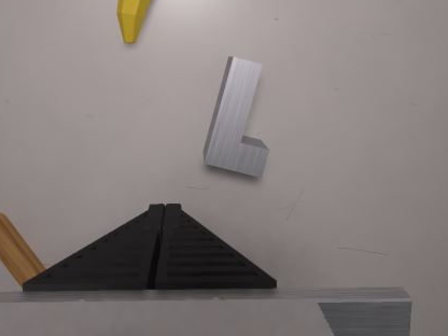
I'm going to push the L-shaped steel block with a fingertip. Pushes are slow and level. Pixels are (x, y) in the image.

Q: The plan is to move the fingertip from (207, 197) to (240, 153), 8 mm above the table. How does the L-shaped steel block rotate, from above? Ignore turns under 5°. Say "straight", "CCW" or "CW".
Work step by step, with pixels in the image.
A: In the image, it goes mostly up.
The center of mass is at (234, 120).
The push's line passes right of the center of mass.
Pushing up, right of the center of mass, turns it counterclockwise.
Answer: CCW
